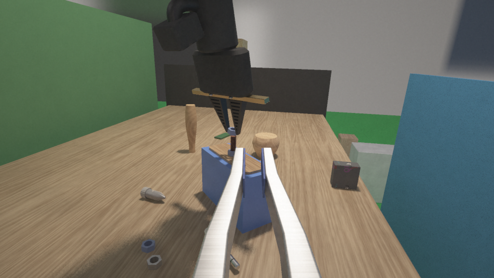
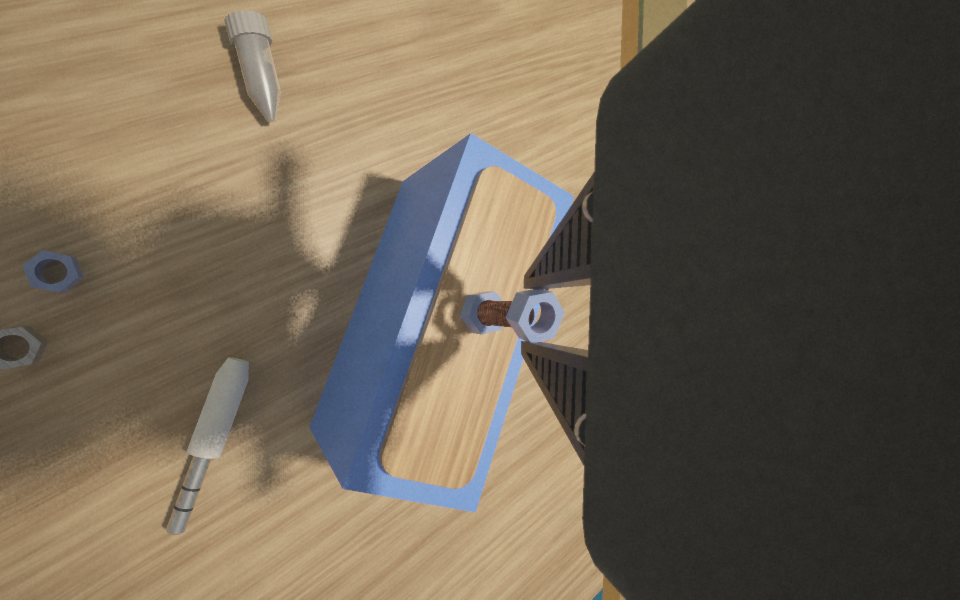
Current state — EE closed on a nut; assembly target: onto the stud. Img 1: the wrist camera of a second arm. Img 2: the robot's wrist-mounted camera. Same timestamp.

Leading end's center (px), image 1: [232, 133]
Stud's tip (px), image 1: [233, 135]
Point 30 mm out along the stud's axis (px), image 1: [233, 113]
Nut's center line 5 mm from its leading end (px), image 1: [233, 130]
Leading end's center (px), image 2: [528, 312]
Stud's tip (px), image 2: [523, 315]
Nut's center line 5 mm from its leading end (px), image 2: [538, 316]
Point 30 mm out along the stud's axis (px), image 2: [597, 319]
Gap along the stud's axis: 3 mm
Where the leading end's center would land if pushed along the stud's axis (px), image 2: [522, 312]
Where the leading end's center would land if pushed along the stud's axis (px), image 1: [232, 135]

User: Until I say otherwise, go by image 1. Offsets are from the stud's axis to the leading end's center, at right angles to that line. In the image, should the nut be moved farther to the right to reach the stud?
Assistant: Yes

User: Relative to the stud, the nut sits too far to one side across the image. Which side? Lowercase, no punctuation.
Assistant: left

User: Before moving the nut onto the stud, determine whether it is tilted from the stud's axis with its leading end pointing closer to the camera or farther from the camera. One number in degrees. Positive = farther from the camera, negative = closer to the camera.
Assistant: 6.6

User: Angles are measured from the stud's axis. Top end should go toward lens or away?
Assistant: away

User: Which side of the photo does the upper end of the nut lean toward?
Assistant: The right.
